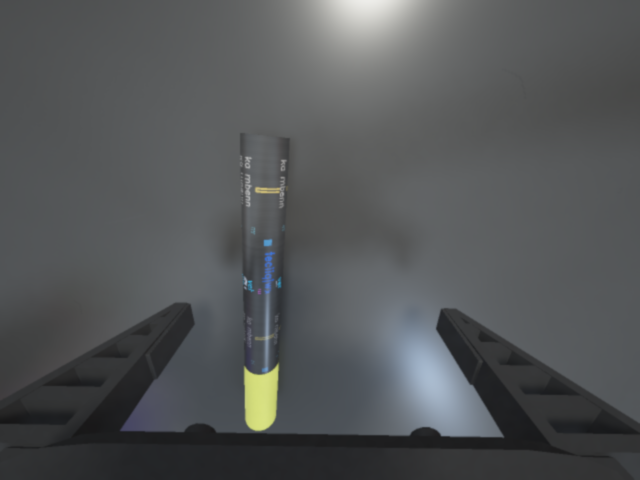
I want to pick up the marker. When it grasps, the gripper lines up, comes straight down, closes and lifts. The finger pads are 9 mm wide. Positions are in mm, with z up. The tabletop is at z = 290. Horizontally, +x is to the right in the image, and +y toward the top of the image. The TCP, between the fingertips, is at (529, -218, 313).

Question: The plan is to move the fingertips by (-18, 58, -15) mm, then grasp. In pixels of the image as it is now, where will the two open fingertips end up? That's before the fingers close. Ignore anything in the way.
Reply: (128, 143) and (396, 151)

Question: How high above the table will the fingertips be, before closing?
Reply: 8 mm

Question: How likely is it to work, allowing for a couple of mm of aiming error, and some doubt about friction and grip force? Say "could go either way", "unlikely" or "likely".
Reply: likely
